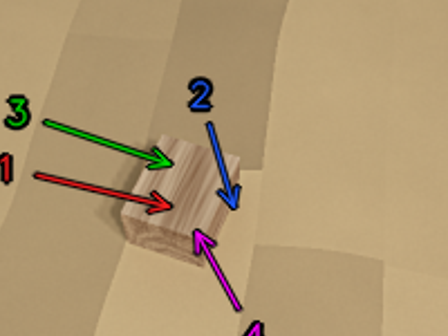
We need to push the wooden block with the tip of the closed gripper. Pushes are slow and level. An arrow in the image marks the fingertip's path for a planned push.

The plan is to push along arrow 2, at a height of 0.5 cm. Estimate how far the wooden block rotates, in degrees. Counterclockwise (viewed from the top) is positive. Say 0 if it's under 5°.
-35
